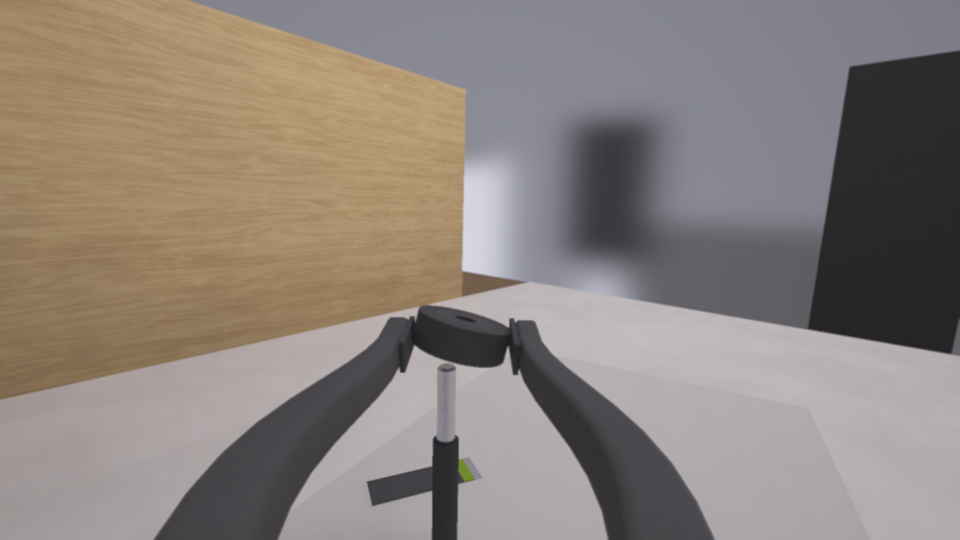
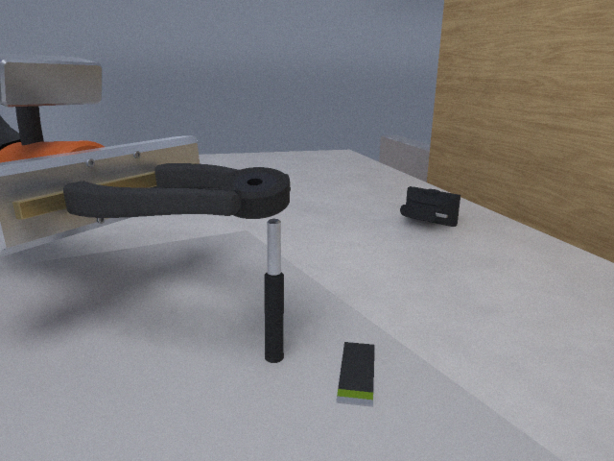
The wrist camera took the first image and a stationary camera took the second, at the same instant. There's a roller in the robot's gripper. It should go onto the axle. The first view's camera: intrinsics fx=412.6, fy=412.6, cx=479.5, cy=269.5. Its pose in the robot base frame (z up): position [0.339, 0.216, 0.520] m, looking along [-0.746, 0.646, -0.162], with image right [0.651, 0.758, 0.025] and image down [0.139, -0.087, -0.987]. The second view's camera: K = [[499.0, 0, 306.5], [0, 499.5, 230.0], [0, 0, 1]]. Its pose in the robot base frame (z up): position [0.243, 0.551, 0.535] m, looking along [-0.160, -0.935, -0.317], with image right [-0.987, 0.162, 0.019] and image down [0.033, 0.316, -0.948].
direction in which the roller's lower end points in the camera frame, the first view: [-0.25, 0.97, 0.06]
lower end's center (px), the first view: [457, 350]
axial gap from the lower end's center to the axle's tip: 9.2 mm
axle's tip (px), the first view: [446, 365]
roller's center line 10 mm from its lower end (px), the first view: [464, 323]
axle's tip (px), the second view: [273, 220]
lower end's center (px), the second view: [256, 202]
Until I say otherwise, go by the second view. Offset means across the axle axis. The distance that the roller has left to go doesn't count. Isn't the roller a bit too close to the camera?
No
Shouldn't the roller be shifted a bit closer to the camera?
Yes
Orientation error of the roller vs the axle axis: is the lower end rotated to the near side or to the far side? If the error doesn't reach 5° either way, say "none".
far side
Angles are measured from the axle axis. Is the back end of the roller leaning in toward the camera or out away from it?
toward
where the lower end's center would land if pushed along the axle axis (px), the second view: [256, 219]
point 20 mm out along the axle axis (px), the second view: [273, 182]
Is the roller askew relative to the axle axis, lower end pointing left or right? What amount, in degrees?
right, 3°
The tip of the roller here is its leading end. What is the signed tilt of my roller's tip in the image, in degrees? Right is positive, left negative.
3°
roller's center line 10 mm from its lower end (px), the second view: [255, 185]
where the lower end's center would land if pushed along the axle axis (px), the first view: [457, 374]
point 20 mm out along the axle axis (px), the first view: [447, 315]
